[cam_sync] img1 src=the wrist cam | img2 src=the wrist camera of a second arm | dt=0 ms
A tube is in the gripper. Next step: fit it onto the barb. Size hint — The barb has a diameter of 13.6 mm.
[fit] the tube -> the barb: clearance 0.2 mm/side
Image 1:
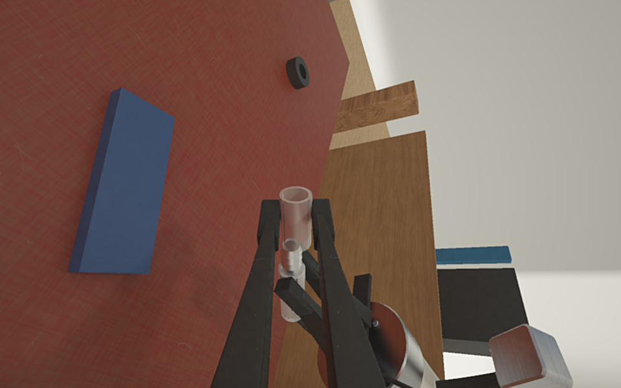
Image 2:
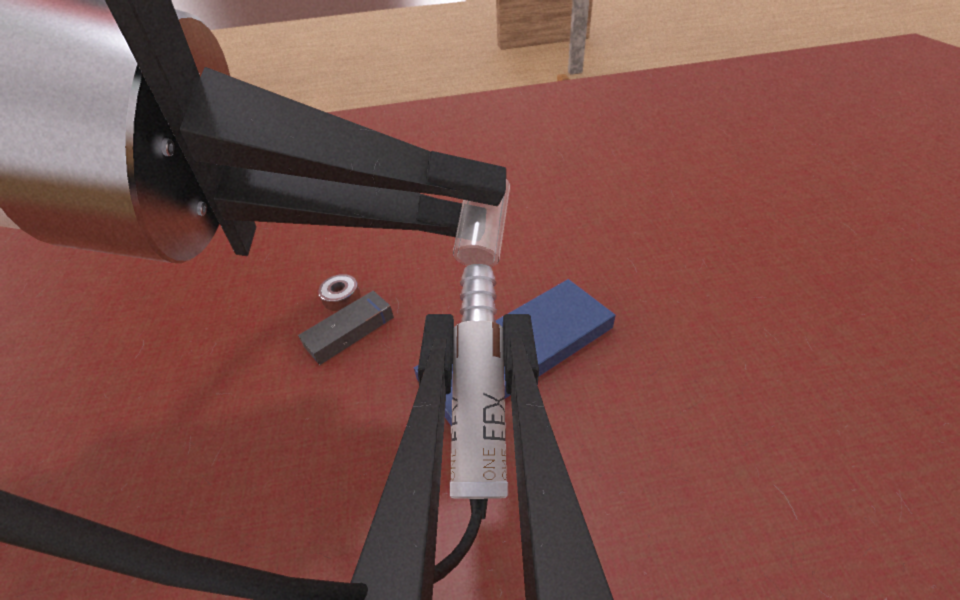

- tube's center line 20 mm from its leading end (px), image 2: [483, 213]
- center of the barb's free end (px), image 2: [478, 270]
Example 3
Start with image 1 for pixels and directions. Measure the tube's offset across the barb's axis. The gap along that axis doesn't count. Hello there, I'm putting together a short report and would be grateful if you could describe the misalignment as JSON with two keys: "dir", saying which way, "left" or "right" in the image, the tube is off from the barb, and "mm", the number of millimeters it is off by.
{"dir": "right", "mm": 3.2}
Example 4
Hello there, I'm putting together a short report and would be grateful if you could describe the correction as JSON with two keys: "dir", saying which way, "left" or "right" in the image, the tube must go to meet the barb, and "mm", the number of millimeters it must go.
{"dir": "left", "mm": 3.2}
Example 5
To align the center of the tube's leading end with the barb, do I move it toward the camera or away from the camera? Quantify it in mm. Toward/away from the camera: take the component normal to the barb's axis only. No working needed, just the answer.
away, 1.8 mm
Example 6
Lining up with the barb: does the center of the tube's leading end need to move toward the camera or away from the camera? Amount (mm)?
away, 1.8 mm
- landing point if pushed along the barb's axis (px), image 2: [475, 266]
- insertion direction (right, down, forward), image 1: [-0.02, 0.77, 0.64]
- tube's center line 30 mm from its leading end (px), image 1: [295, 200]
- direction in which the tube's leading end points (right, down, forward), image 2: [-0.15, 0.90, -0.40]
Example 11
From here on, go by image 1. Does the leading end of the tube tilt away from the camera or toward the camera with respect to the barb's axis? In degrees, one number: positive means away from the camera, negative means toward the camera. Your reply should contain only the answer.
-8.9
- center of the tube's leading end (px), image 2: [475, 257]
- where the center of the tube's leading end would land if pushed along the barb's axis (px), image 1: [296, 246]
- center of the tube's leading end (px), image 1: [296, 243]
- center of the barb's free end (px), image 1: [290, 244]
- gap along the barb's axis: 3.5 mm
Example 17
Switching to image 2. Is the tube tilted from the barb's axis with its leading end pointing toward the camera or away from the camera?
toward
